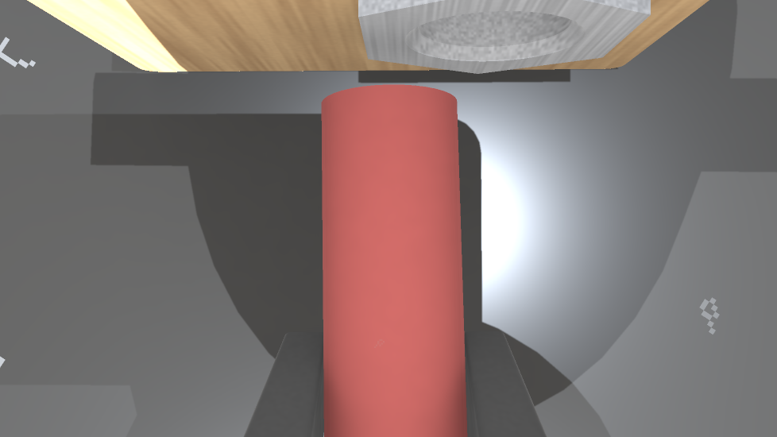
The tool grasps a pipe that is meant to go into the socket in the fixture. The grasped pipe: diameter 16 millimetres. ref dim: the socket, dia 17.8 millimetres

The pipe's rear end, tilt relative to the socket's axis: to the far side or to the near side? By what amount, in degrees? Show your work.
If it were straight, the pipe would be seen about 79° from end-on
It's seen about 75° from end-on
Its rear end leans 79 - 75 = 4° to the near side, so its leading end points to the far side
Answer: near side, 4°
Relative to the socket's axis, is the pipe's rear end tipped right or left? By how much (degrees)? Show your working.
Leading end at (389, 104)
30 mm back along its center line: (394, 363)
If it were straight, that would be at (390, 360)
The difference has a component of 5.9 px right
At about 8.69 px/mm, that's 5.9 / 8.69 = 0.7 mm
Its rear end leans asin(0.7 / 30) = 1° that way, so its leading end points left
Answer: right, 1°
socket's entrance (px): (493, 39)
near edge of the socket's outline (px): (499, 15)
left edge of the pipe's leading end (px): (322, 106)
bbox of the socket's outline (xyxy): [418, 15, 570, 58]
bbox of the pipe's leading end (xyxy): [321, 84, 456, 120]
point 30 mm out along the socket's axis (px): (495, 295)
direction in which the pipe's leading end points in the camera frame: [-0.02, -0.99, 0.11]
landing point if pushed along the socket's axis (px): (389, 40)
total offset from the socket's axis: 12.3 mm
